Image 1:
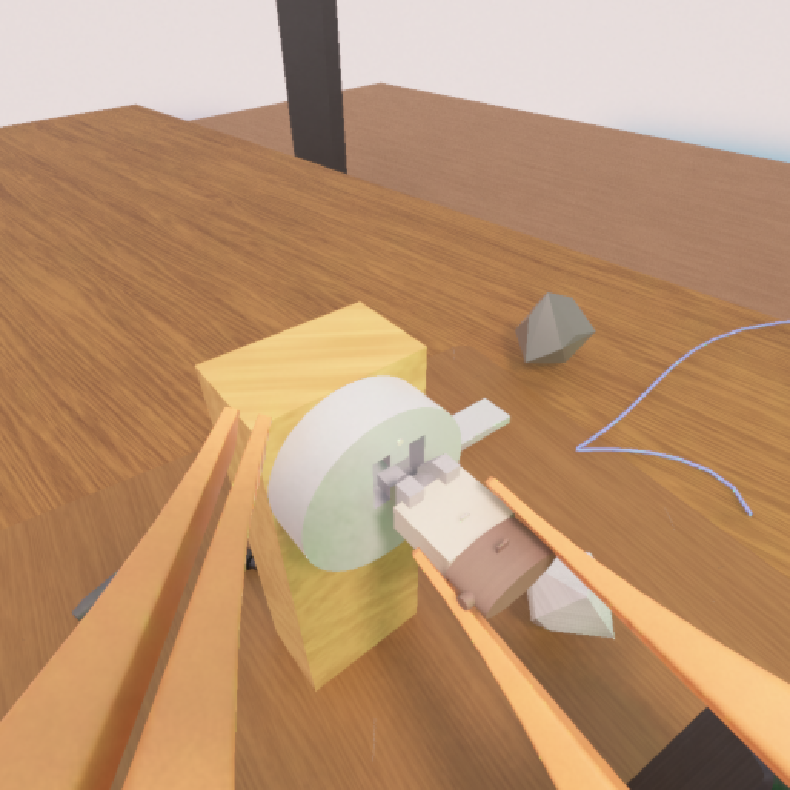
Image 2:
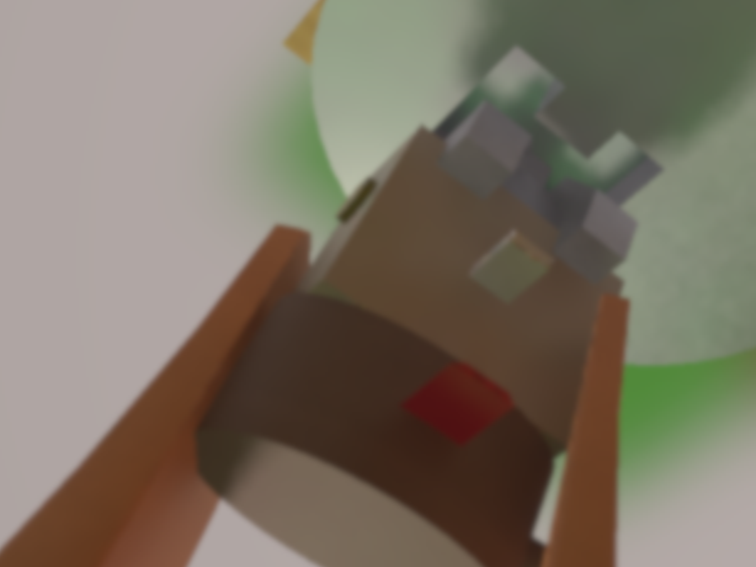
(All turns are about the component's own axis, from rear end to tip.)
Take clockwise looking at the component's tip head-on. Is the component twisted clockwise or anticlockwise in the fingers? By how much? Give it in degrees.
29 deg anticlockwise

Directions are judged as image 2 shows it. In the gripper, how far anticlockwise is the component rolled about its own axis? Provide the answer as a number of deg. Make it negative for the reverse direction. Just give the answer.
-29

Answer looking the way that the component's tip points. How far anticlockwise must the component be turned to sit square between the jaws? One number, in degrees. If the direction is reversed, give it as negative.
+29

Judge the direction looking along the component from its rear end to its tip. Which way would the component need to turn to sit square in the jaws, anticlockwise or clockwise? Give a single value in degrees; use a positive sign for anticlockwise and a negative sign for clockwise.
+29
